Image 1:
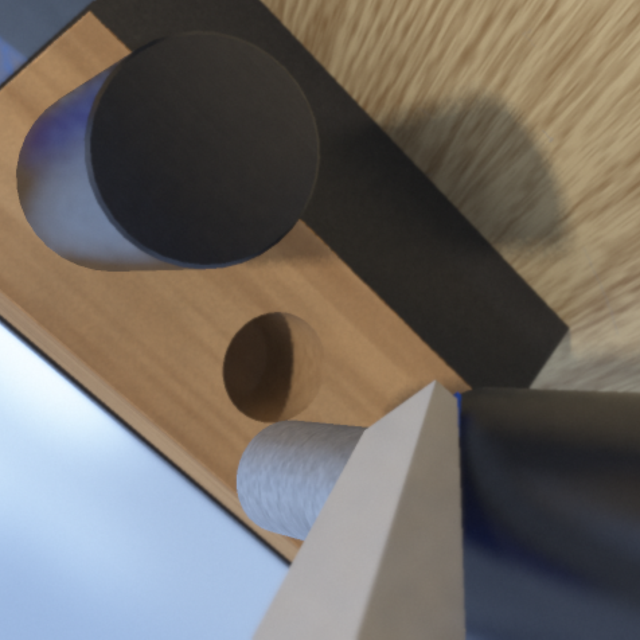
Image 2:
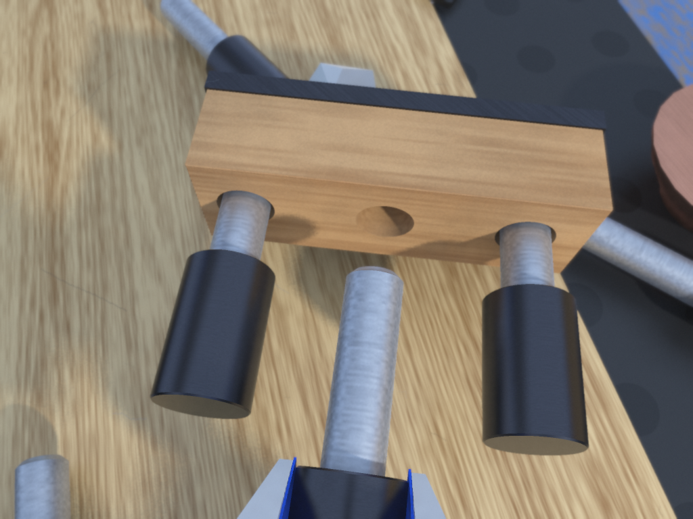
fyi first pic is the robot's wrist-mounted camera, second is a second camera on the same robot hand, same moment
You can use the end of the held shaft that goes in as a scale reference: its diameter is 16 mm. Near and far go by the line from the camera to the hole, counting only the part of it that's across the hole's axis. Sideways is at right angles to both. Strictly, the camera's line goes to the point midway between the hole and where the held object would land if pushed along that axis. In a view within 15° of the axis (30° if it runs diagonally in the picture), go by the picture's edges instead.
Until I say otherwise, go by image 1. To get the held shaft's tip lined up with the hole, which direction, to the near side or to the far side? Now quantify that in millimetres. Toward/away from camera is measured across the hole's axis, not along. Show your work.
Image 1: tip at (281, 474), hole at (275, 367)
Image 2: tip at (375, 274), hole at (384, 222)
Let g be the gap along the axis, d the offset away from image 1's camera, and s the offset downward in image 1
s ≈ 15.9 mm
In image 1 it looks 4.1 mm out along the axis: 0.37 g + 0.92 d - 0.1 s = 4.1
In image 2 it looks 14.8 mm out along the axis: 0.85 g + 0.19 d - 0.49 s = 14.8
Solving: g = 27.7 mm, d = -4.9 mm
So: 4.9 mm to the far side

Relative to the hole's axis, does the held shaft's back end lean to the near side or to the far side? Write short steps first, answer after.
Tip at (281, 474)
50 mm back along its center line: (473, 509)
If it were straight, that would be at (446, 538)
The difference has a component of 20.0 px to the far side
At about 7.4 px/mm, that's 20.0 / 7.4 = 2.7 mm
Its back end leans asin(2.7 / 50) = 3° that way, so its tip points to the near side
So: Far side

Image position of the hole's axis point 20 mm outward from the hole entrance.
(321, 375)

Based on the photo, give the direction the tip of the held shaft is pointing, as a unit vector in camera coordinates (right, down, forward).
[-0.60, 0.16, 0.78]

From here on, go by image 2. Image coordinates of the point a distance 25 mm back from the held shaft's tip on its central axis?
(365, 362)

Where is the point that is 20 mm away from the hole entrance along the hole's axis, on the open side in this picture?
(379, 276)

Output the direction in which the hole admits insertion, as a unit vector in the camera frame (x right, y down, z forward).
[0.11, -0.88, 0.46]

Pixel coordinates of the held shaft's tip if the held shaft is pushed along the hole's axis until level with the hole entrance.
(383, 193)

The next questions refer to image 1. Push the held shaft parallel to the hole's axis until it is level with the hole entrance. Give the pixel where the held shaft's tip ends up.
(220, 451)
